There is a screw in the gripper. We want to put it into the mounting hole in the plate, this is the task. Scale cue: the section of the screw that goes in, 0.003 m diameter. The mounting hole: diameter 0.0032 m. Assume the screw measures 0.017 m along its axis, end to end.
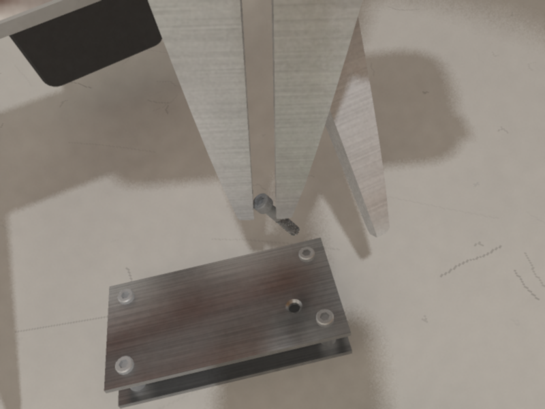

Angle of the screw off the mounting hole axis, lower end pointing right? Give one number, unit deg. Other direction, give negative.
26
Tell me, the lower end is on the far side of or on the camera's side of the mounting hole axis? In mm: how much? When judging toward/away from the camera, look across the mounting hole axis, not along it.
12.8 mm to the far side
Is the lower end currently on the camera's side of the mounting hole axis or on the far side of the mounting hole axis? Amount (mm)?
12.8 mm to the far side
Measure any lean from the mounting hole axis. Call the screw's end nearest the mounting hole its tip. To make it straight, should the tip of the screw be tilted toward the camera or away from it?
The tip should be tilted 4° toward the camera.
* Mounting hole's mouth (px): (293, 306)
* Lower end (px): (295, 231)
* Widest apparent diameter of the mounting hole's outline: 12 px
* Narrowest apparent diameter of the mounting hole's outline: 10 px
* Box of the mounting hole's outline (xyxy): [288, 301, 299, 311]
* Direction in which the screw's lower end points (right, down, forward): [0.55, 0.47, 0.69]
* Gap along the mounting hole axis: 16.0 mm
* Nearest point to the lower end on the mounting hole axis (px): (286, 272)
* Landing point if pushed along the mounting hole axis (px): (301, 266)
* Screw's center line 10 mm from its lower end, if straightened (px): (290, 206)
